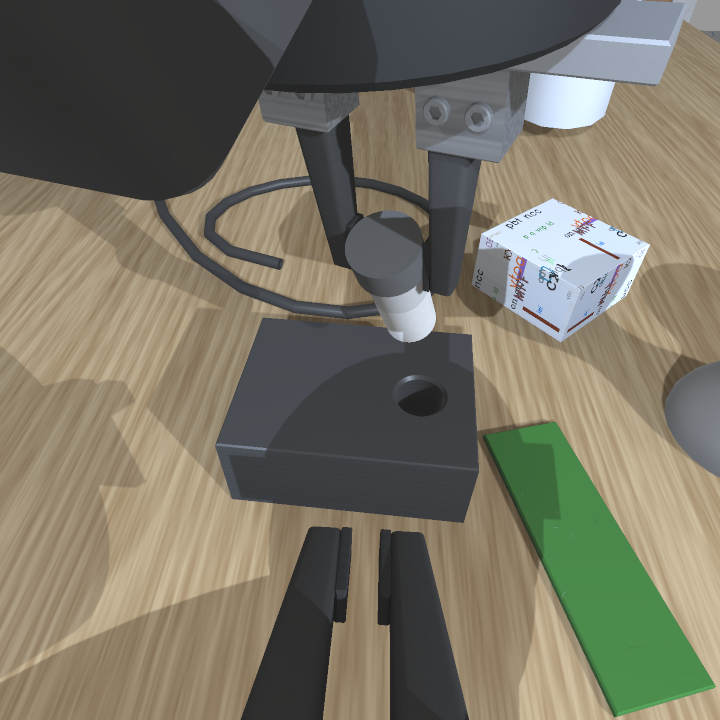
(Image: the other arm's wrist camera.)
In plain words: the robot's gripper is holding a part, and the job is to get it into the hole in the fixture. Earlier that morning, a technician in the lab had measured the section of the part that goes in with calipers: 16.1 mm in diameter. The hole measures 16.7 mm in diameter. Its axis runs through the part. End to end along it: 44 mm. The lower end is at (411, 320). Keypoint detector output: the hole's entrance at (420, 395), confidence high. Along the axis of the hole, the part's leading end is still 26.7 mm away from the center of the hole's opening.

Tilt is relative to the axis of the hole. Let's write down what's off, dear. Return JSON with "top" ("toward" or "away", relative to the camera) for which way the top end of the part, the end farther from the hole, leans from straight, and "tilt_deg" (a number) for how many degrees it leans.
{"top": "toward", "tilt_deg": 25}

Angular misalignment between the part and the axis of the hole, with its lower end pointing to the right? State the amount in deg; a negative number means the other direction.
11

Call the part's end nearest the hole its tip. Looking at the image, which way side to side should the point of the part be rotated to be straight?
Left

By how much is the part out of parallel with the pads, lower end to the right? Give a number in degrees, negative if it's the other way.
-1

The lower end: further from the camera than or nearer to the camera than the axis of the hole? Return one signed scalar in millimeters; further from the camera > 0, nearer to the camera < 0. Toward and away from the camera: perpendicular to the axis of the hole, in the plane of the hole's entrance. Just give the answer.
7.6

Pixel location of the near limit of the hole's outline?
(418, 413)

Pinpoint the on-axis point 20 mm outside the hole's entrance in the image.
(425, 353)

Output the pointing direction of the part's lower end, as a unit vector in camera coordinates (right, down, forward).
[0.23, 0.36, 0.90]

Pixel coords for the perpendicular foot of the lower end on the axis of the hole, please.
(427, 338)

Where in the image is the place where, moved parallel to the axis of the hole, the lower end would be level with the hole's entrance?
(405, 377)
